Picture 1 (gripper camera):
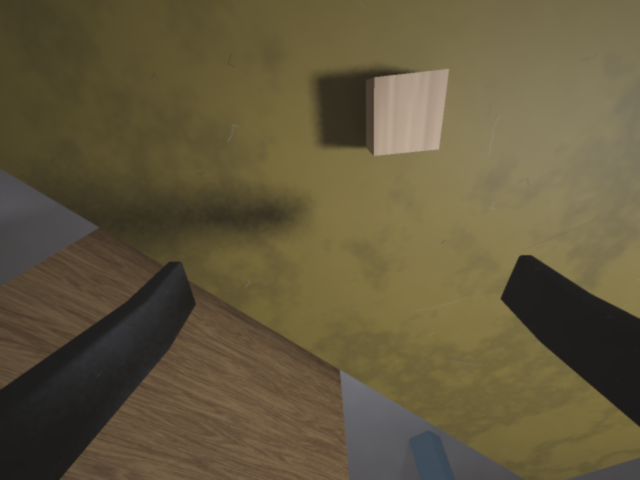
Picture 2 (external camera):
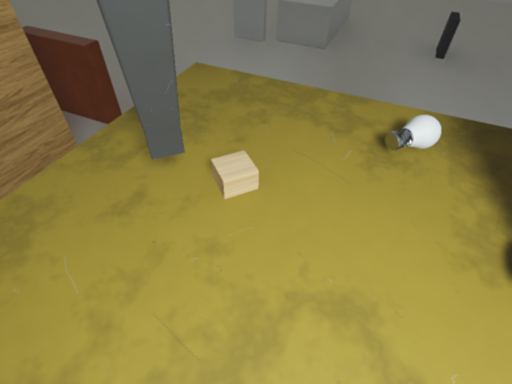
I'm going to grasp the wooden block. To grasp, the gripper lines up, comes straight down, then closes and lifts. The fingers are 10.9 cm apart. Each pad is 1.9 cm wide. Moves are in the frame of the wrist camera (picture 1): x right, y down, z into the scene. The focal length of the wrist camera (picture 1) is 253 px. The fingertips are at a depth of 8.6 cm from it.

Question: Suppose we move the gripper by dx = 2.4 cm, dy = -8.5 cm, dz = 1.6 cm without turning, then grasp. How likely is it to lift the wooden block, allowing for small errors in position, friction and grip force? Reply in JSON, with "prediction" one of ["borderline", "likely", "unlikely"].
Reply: {"prediction": "likely"}

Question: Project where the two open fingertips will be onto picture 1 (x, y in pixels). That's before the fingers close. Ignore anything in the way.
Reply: (269, 66) and (537, 62)

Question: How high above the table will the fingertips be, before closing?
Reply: 0.8 cm

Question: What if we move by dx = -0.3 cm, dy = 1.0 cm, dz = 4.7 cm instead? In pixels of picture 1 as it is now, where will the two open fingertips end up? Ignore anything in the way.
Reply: (230, 288) and (437, 284)

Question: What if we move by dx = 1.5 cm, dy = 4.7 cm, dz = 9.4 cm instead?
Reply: (279, 326) and (432, 323)
